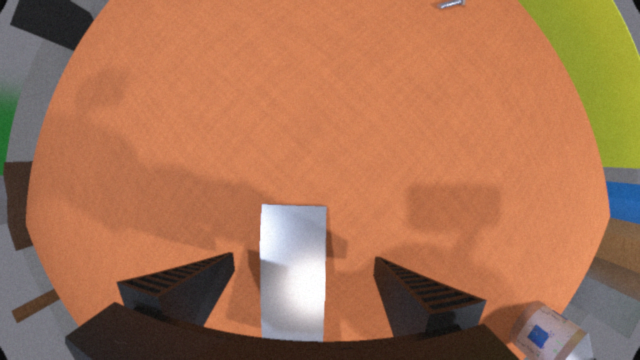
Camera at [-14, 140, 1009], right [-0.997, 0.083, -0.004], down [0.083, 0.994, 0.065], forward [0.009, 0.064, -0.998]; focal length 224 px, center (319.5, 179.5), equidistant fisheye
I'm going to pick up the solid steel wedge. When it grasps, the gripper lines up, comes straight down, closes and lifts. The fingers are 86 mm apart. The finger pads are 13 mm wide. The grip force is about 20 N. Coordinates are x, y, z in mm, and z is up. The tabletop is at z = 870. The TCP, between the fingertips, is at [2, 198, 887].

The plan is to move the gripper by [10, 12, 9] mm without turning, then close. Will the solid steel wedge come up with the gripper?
No
